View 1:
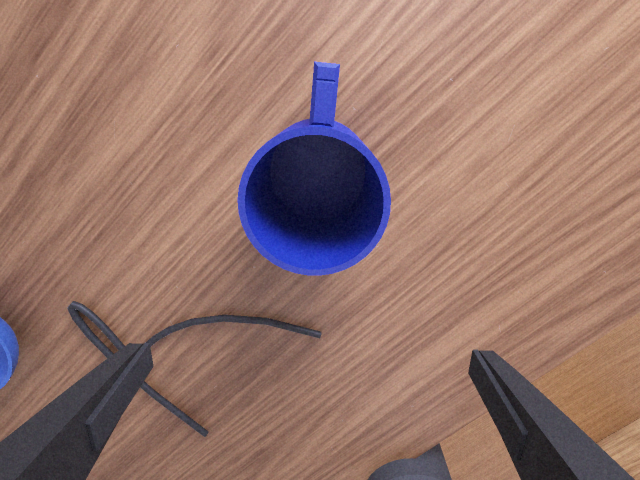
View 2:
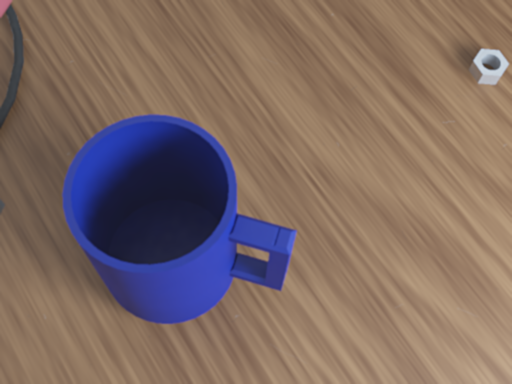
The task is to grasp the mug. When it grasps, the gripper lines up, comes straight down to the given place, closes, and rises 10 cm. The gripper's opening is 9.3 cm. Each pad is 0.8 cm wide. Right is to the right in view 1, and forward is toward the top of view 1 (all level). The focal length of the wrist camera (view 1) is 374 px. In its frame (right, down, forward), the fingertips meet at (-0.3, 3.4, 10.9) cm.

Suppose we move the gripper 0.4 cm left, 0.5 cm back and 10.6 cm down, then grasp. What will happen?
It slips out of the fingers as they lift.

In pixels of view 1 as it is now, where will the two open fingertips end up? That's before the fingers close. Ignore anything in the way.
(227, 241) and (392, 244)

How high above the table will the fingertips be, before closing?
7.2 cm

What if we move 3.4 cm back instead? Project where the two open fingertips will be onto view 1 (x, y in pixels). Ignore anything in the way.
(168, 440) and (455, 446)

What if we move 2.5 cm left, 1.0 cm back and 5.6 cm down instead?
(155, 292) and (365, 296)

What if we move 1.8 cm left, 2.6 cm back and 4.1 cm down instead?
(161, 344) and (382, 348)

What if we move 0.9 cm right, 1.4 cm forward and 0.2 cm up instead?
(174, 316) and (514, 322)

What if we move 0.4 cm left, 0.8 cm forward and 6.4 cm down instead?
(202, 249) and (410, 253)

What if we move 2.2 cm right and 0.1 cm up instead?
(224, 356) and (545, 362)

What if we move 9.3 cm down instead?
(228, 242) and (405, 245)
